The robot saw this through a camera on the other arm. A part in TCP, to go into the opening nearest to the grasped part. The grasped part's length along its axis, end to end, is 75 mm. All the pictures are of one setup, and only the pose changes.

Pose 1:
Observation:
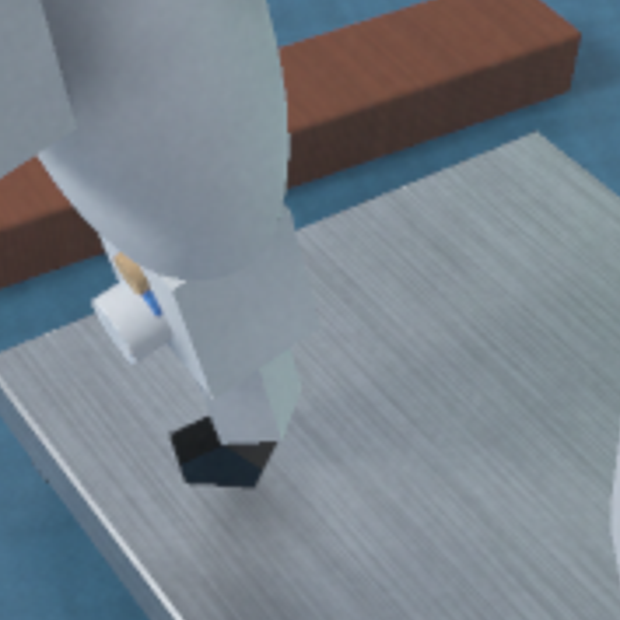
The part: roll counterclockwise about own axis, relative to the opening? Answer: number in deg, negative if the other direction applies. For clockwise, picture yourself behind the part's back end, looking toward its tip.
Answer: 0
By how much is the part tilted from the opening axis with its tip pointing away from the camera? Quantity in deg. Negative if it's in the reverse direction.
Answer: 13
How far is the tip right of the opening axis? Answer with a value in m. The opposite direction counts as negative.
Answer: 0.0025
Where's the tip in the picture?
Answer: (253, 407)
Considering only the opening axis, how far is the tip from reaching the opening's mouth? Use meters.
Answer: 0.0059 m

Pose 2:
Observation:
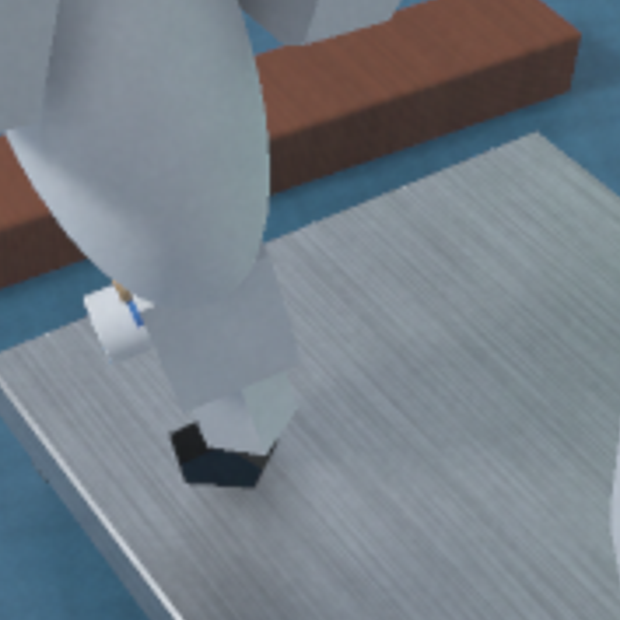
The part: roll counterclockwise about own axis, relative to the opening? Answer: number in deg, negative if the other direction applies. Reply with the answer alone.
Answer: -14
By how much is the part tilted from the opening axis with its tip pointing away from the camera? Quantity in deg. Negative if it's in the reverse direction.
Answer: 14
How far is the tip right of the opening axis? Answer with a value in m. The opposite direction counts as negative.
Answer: 0.0021
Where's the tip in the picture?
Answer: (247, 417)
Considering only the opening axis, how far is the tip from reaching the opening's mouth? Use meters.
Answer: 0.0036 m

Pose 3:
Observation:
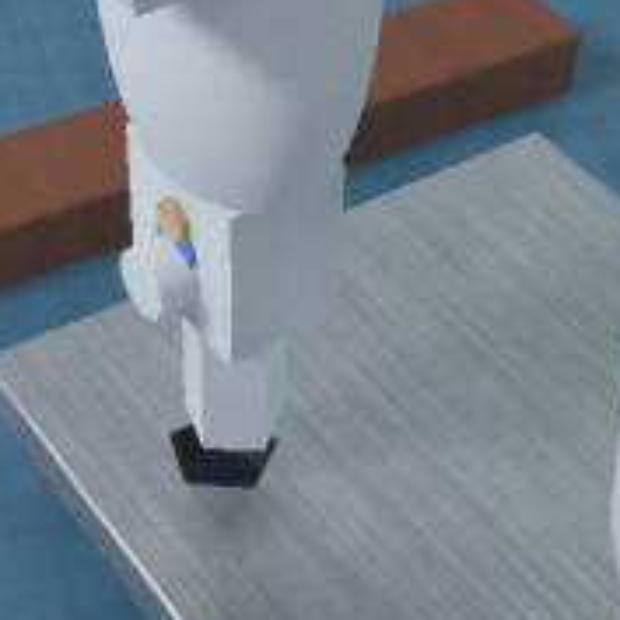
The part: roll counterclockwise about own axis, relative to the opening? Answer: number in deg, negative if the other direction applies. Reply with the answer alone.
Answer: 2
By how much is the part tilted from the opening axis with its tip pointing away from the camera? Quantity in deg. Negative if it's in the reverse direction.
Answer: 1
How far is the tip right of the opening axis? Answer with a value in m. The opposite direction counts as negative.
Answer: 0.0009
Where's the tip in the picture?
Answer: (234, 419)
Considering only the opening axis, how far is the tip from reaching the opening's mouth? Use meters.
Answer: 0.0056 m

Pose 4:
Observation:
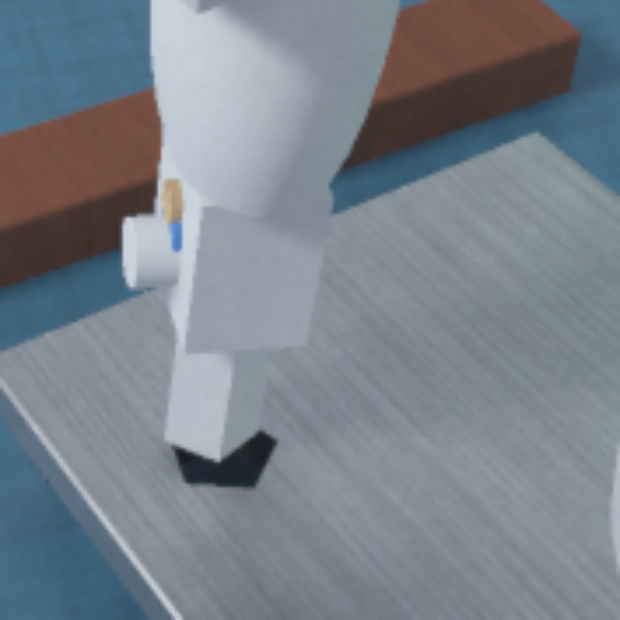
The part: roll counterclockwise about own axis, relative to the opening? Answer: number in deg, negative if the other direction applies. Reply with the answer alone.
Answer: -20
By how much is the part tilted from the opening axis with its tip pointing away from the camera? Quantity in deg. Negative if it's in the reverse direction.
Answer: -3
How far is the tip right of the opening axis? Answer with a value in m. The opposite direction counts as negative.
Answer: -0.0014
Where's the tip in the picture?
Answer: (207, 427)
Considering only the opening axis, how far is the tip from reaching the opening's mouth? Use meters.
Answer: 0.0016 m
